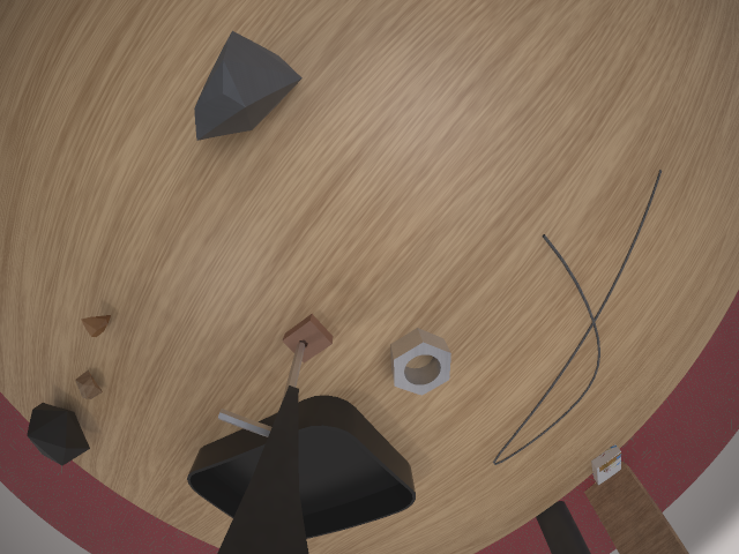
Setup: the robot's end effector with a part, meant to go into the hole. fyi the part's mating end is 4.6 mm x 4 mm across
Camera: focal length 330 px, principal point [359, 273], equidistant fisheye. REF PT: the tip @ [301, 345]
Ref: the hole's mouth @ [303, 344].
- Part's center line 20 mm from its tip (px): [296, 365]
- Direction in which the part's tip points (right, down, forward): [-0.03, -0.32, 0.95]
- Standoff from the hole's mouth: 1.4 mm
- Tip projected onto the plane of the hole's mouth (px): [301, 343]
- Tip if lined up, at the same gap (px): [302, 345]
